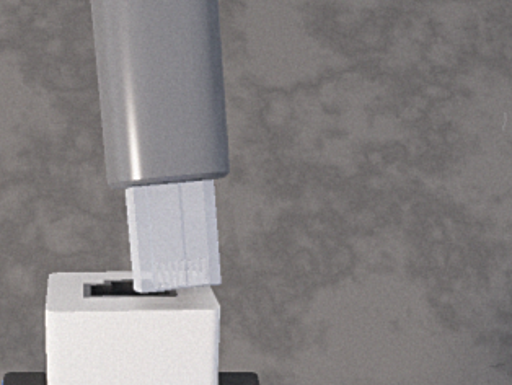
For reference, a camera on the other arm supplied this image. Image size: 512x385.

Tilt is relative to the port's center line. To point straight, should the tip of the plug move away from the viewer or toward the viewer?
away

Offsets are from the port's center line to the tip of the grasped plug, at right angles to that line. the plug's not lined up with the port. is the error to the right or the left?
to the right

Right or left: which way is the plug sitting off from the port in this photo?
right

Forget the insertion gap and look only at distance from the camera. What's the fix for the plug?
Move it away from the camera.

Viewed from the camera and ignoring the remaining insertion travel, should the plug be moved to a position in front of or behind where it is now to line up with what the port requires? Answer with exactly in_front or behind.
behind

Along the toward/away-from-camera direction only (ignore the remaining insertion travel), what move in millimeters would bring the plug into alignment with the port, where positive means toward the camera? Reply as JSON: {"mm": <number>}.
{"mm": -6}

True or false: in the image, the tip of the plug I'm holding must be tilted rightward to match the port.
False
